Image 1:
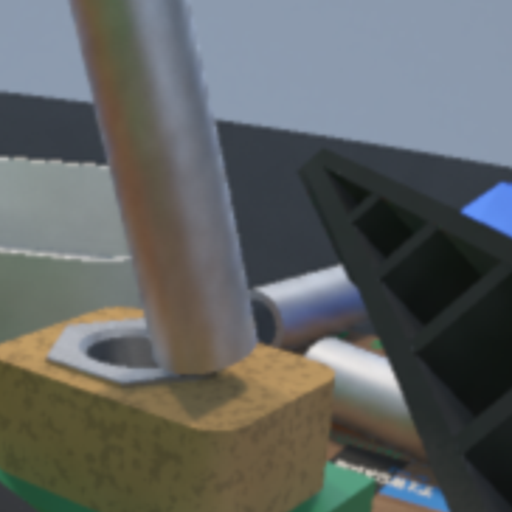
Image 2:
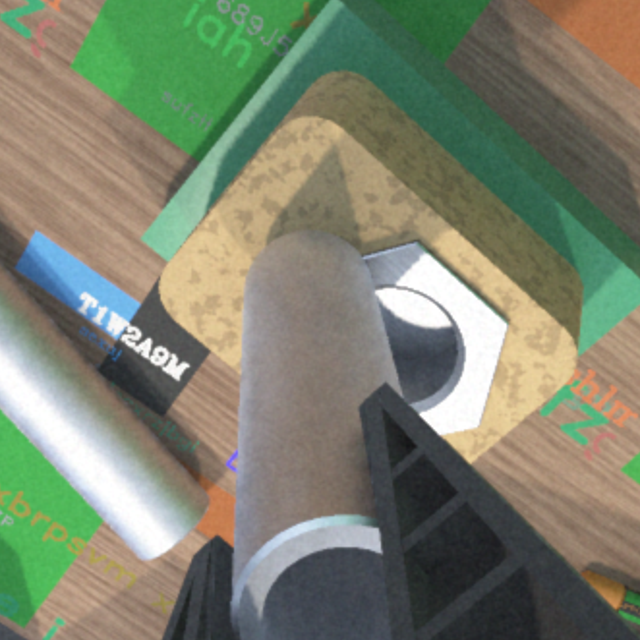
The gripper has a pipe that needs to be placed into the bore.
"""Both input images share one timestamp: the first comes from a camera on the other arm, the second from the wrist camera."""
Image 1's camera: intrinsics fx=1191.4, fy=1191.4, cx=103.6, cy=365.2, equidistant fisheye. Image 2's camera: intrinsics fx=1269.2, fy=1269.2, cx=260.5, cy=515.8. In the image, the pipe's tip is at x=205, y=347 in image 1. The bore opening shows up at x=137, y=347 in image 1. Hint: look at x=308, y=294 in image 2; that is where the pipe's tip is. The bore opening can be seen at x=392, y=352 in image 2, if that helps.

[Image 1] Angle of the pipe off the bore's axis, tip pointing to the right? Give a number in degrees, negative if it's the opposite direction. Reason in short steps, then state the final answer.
Tip at x=205, y=347
50 mm back along its center line: x=167, y=169
If it were straight, that would be at x=215, y=158
The difference has a component of 48.1 px to the left
At about 4.07 px/mm, that's 48.1 / 4.07 = 11.8 mm
Its rear end leans asin(11.8 / 50) = 14° that way, so its tip points to the right
Answer: 14
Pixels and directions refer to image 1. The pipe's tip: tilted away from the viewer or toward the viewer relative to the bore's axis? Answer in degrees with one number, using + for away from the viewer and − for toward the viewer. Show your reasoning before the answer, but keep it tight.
If it were straight, the pipe would be seen about 70° from end-on
It's seen about 62° from end-on
Its rear end leans 70 - 62 = 8° toward the viewer, so its tip points away from the viewer
Answer: 8
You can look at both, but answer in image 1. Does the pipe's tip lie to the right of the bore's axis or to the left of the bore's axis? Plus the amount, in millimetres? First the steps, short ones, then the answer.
Tip at x=205, y=347, bore at x=137, y=347
Gap along the axis ≈ 6.1 mm
Pushed straight in, it lands at x=204, y=369
Its miss has a component of 67.6 px to the right
Scale that way ≈ 3.73 px/mm
Offset = 67.6 / 3.73 = 18.1 mm
Answer: 18.1 mm right
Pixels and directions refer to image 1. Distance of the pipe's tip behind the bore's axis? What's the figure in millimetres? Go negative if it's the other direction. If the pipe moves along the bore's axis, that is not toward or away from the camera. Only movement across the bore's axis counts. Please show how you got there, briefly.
Image 1: tip at x=205, y=347, bore at x=137, y=347
Image 2: tip at x=308, y=294, bore at x=392, y=352
Let g be the gap along the axis, d the offset away from image 1's camera, and s the offset to the right in image 1
s ≈ 18.1 mm
In image 1 it looks 0.5 mm out along the axis: 0.94 g + 0.35 d - 0.01 s = 0.5
In image 2 it looks -5.9 mm out along the axis: 0.48 g + 0.86 d + 0.19 s = -5.9
Solving: g = 6.0 mm, d = -14.2 mm
Answer: -14.2
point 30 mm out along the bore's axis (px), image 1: x=141, y=241
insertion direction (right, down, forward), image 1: [-0.02, 0.93, 0.36]
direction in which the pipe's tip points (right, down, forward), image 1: [0.22, 0.86, 0.46]
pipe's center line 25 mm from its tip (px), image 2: x=312, y=333
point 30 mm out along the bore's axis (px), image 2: x=368, y=420
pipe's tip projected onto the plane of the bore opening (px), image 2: x=314, y=282
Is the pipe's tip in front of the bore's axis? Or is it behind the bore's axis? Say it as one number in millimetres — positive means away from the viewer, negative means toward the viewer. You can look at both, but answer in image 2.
-8.3
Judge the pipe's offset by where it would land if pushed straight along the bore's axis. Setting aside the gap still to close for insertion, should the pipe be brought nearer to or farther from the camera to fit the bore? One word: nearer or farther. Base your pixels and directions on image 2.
farther
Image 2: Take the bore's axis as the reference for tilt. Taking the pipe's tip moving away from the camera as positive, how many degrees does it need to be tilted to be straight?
-12°
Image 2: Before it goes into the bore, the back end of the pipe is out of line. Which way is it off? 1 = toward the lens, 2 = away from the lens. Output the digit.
1
